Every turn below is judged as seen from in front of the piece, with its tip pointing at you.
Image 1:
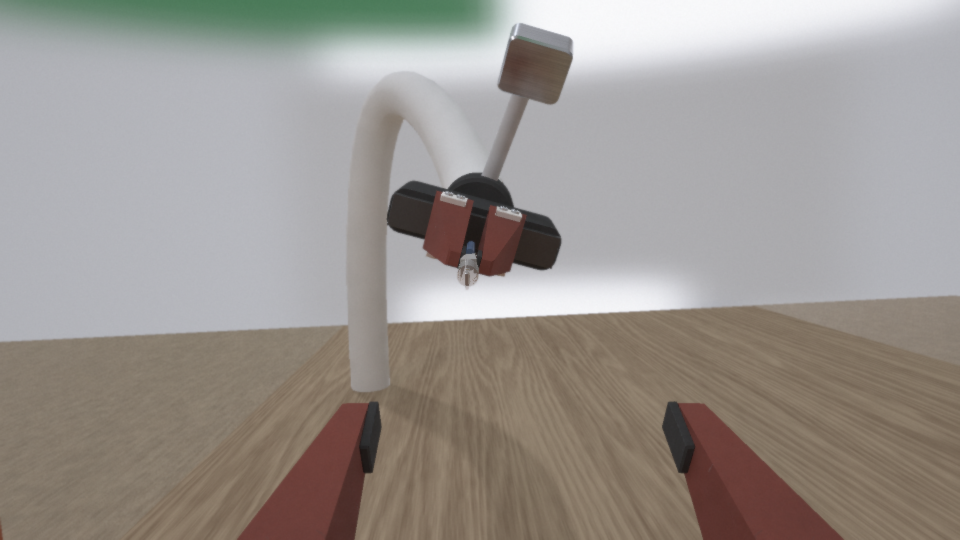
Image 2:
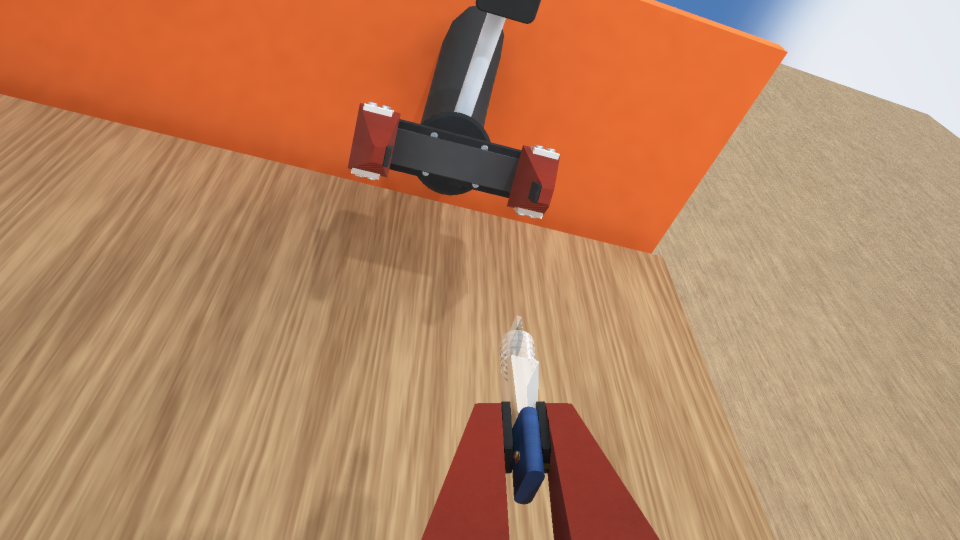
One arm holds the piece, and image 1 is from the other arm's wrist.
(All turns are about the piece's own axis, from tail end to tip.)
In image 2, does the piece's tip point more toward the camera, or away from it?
away
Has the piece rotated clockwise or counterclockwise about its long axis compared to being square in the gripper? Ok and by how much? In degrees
counterclockwise, 17 degrees
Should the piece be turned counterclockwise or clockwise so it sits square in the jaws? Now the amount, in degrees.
clockwise, 17 degrees
